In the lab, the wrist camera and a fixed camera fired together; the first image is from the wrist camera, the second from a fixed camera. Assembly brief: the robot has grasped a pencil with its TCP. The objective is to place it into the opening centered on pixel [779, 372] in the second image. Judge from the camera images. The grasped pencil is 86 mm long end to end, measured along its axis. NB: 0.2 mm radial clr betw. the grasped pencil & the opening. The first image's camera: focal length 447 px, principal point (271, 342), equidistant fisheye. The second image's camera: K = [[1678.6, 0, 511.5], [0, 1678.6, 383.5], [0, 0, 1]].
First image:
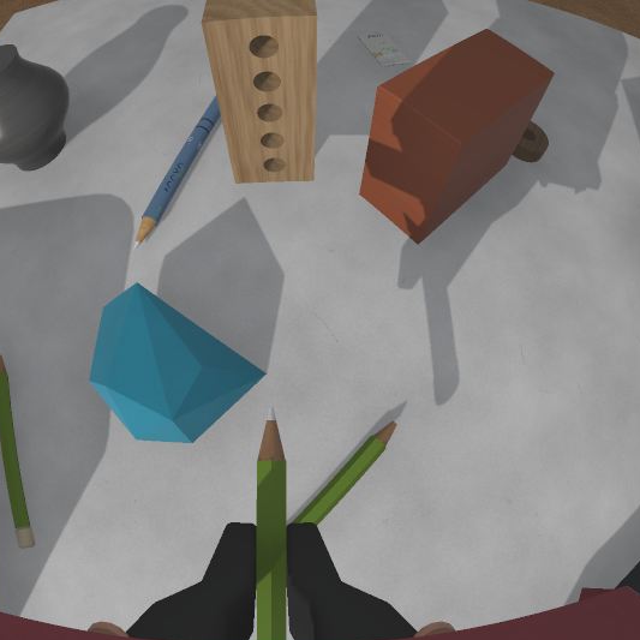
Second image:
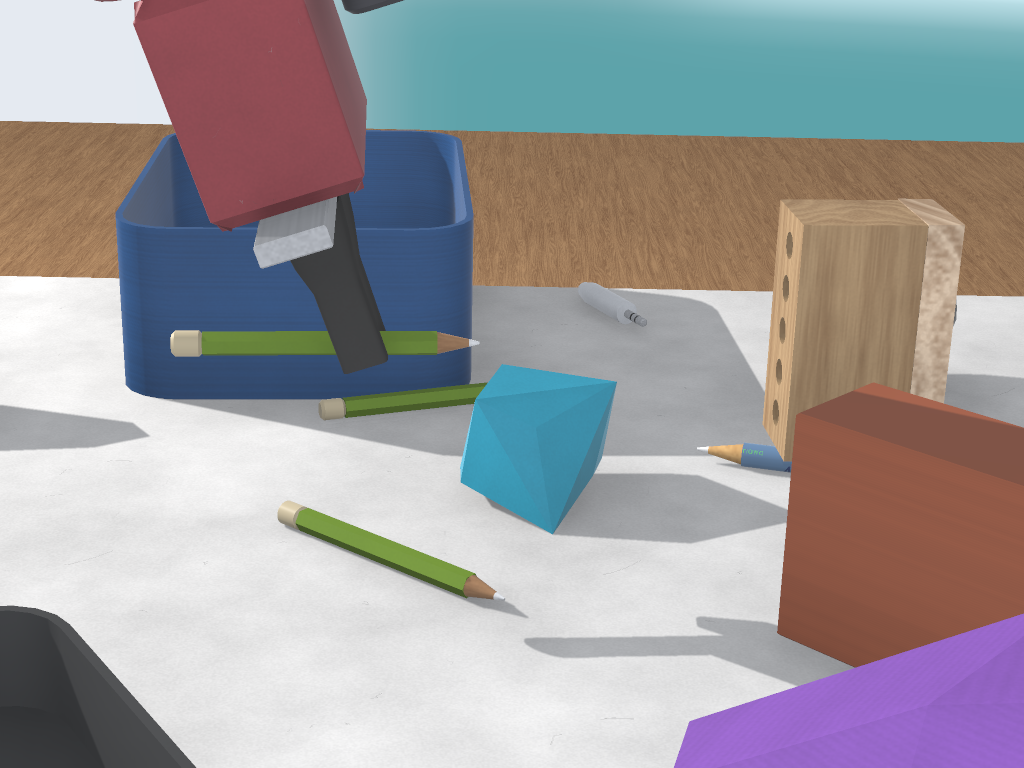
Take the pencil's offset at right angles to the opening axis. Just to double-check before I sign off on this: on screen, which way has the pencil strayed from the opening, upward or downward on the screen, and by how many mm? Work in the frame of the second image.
Upward, 8.6 mm

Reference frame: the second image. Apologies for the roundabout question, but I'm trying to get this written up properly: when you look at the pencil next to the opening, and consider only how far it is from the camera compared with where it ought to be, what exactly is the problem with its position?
It's too close to the camera
